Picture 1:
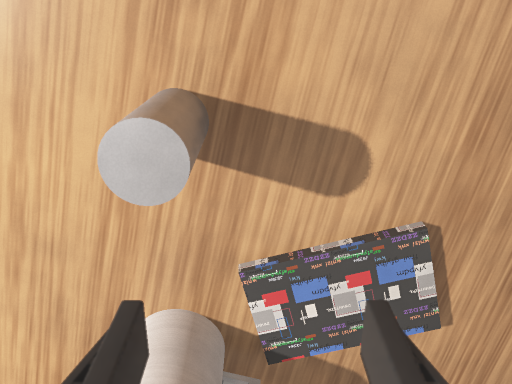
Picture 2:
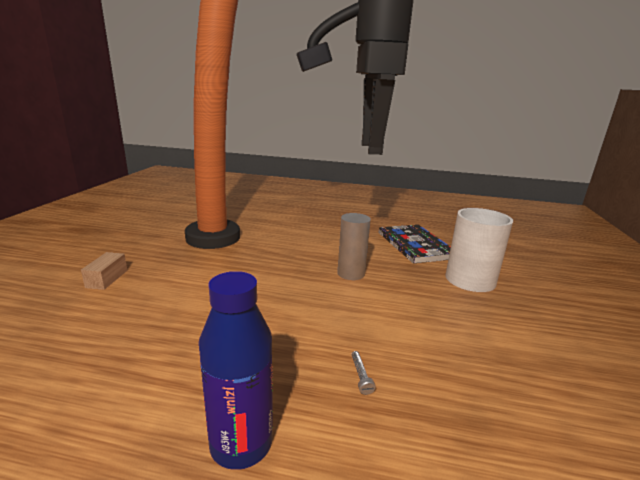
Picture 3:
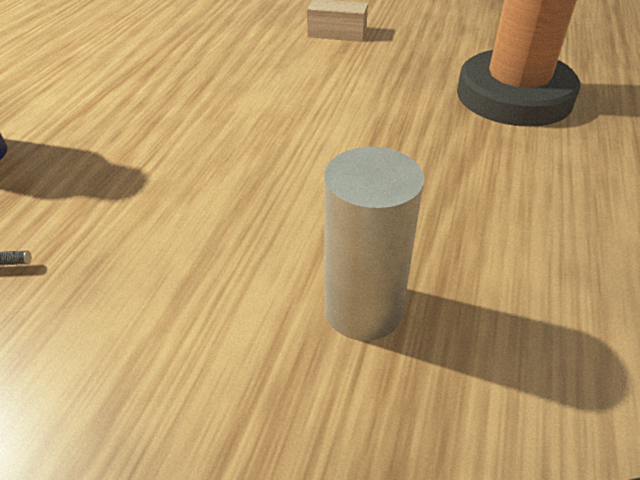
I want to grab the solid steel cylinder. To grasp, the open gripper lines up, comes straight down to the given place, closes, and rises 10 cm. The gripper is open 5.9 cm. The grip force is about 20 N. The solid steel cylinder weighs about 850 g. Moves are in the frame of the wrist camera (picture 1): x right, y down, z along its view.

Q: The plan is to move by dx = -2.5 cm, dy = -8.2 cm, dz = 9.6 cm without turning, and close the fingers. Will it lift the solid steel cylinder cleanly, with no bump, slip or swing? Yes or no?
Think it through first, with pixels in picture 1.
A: Open fingertips: (143, 100) and (263, 100)
Their height above the table: 5.1 cm
Way in: a finger hits the solid steel cylinder at (113, 135).
Answer: No

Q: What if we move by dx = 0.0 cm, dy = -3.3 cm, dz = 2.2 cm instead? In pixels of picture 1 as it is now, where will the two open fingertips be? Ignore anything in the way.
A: (163, 205) and (346, 205)

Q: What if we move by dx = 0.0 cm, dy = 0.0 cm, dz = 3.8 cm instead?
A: (172, 296) and (337, 295)
